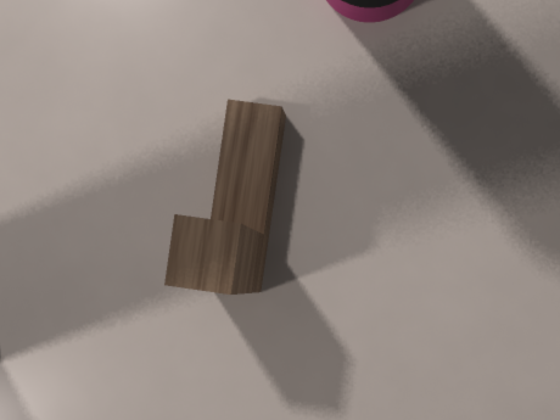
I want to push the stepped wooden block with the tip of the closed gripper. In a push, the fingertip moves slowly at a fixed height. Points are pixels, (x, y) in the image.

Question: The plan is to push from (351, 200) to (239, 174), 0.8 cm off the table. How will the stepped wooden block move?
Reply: It slides, and turns counterclockwise by about 35° (seen from above).
